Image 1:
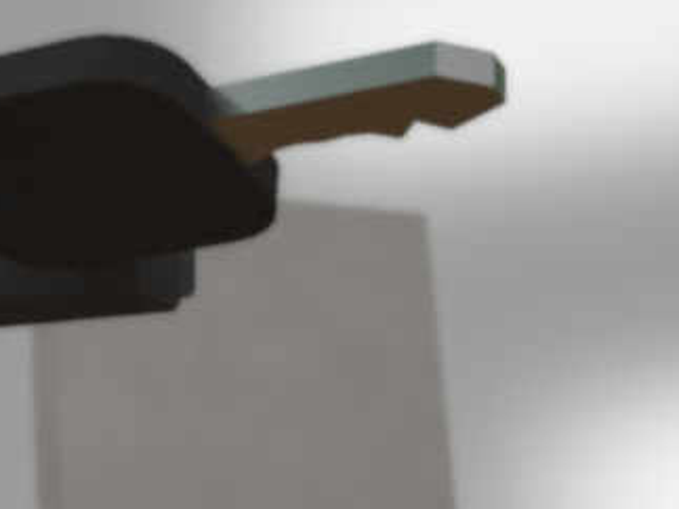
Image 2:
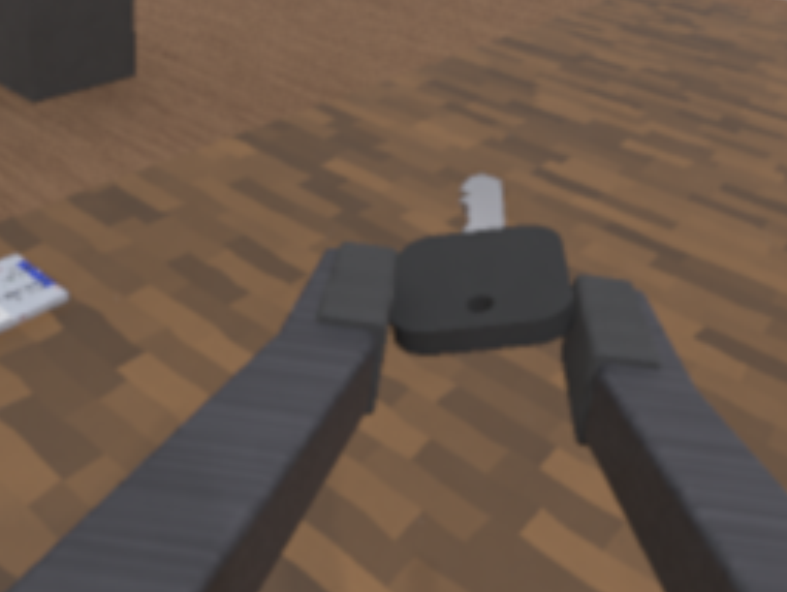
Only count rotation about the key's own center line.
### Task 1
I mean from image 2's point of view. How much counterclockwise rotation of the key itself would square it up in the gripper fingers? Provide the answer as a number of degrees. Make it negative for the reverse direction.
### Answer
-15.8
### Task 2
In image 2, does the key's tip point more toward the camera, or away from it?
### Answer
away
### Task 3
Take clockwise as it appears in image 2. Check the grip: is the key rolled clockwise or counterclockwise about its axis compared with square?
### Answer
counterclockwise
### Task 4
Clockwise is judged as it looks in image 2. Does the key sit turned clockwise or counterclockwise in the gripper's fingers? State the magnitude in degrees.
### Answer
counterclockwise, 15.8 deg
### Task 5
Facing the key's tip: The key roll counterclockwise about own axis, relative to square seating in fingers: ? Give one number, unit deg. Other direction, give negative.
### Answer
-15.8
